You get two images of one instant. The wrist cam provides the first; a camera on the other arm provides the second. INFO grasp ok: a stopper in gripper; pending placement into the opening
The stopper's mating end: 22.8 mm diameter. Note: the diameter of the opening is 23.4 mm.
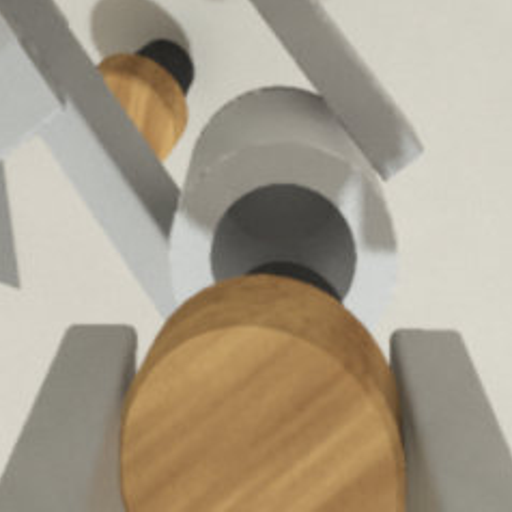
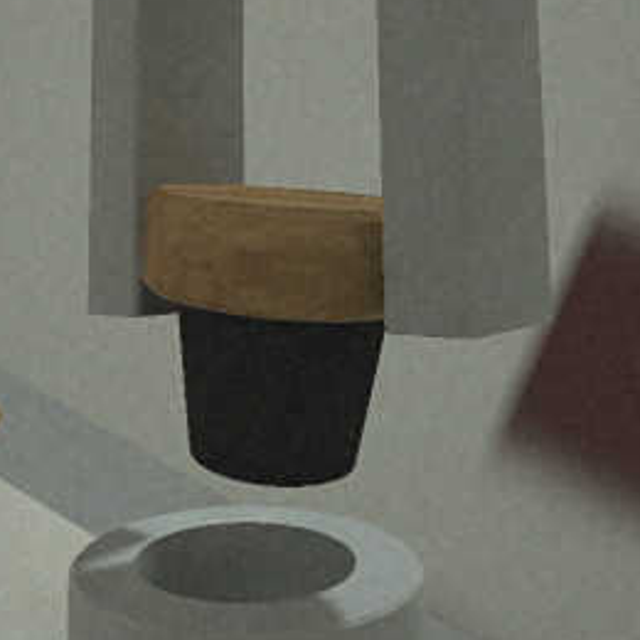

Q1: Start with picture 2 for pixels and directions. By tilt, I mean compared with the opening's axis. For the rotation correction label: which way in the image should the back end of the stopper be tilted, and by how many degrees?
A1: Left, 4°
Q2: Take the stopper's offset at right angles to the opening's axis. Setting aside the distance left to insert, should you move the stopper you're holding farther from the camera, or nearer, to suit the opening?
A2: Nearer
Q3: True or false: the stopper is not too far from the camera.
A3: False
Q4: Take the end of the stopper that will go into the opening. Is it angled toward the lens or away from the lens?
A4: Away from the lens
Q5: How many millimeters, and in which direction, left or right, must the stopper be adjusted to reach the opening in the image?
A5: 3.0 mm, left
